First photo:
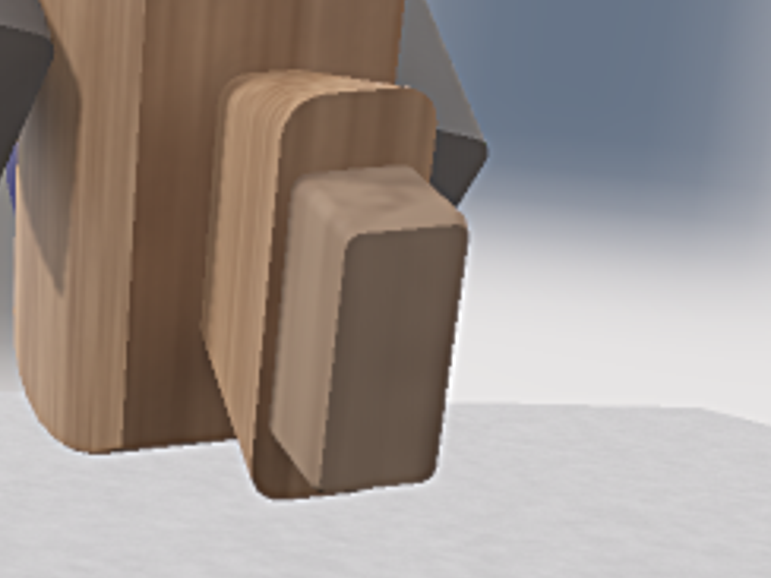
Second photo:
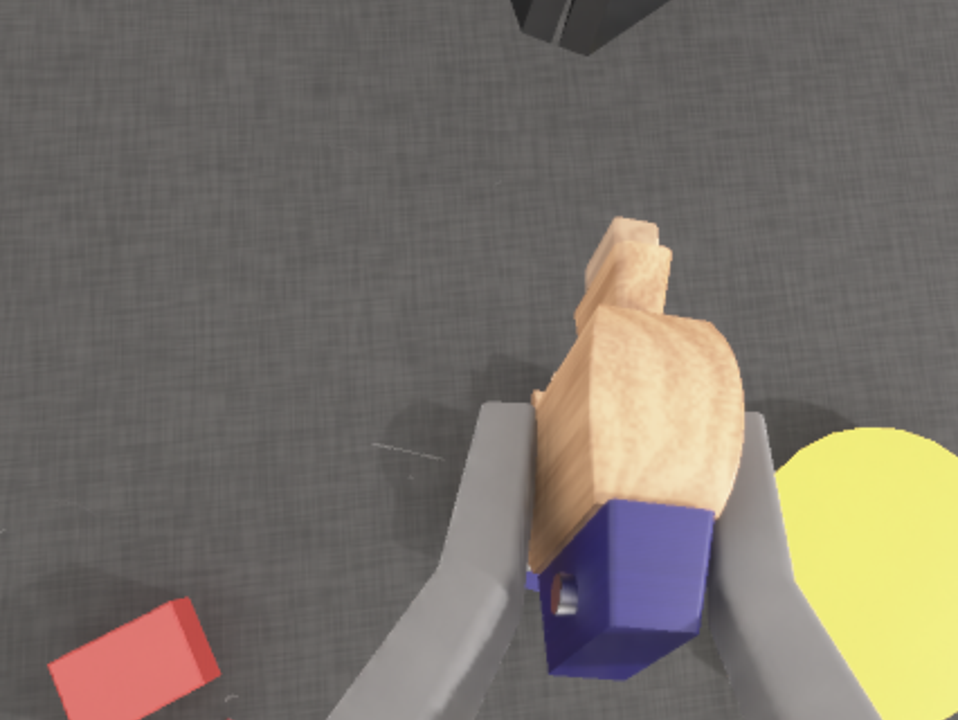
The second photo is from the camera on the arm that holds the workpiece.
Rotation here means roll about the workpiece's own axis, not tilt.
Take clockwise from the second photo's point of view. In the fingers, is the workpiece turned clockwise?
yes
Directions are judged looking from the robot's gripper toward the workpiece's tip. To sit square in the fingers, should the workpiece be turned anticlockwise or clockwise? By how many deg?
anticlockwise, 17°
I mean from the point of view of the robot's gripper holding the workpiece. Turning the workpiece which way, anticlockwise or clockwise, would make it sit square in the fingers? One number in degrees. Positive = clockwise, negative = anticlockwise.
-17
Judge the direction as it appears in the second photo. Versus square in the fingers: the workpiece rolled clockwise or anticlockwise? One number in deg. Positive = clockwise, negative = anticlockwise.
+17
